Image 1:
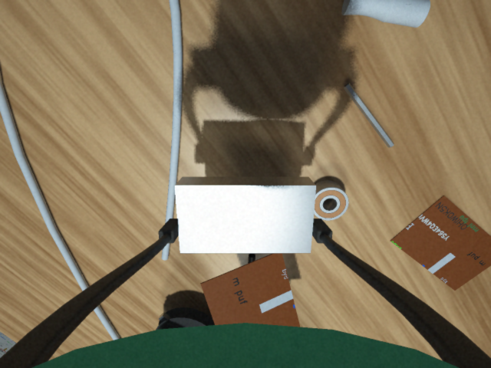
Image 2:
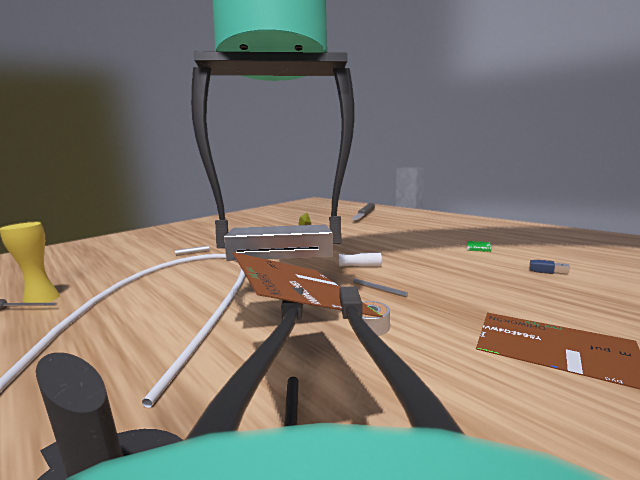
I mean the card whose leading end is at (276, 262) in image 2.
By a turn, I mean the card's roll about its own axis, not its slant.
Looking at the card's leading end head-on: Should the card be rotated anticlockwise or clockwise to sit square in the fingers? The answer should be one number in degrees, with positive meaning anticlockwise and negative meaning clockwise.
-18

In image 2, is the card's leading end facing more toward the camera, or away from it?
Away

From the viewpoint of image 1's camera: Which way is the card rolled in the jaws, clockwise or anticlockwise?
Anticlockwise
